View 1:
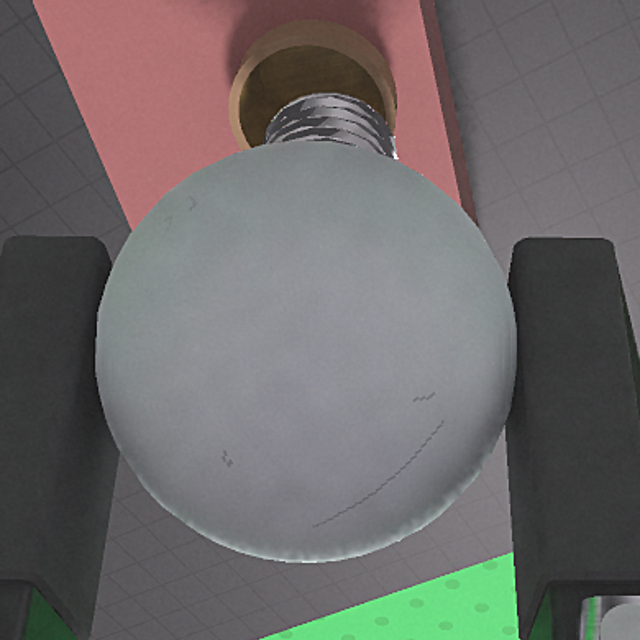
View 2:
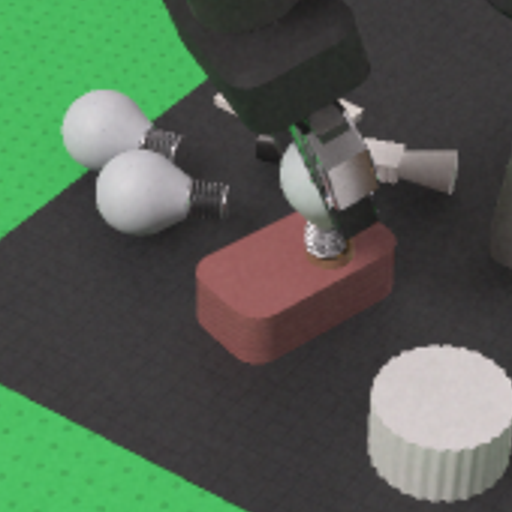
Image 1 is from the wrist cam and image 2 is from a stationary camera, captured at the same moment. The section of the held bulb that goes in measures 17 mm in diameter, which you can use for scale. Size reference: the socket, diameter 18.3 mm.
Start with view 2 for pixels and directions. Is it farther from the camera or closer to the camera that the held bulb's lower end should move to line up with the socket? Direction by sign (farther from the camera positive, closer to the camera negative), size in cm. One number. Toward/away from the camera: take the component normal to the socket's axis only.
0.4
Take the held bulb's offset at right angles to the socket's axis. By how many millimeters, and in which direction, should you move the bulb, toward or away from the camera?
4 mm away from the camera
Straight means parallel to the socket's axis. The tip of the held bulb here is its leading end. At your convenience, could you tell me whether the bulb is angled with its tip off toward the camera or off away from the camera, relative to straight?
Away
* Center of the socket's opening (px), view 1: (312, 116)
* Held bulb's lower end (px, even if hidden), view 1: (329, 151)
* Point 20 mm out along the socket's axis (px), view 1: (294, 196)
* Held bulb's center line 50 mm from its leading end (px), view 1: (302, 429)
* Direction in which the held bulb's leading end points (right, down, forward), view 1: [0.00, -0.62, 0.78]
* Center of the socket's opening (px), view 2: (329, 244)
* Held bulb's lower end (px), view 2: (325, 245)
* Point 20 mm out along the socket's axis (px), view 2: (331, 208)
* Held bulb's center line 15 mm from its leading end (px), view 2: (326, 218)
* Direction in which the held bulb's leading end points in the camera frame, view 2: [-0.08, 0.77, 0.64]
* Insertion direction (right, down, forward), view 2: [-0.08, 0.79, 0.61]
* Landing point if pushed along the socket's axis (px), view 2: (325, 249)
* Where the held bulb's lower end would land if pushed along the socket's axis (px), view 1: (331, 141)
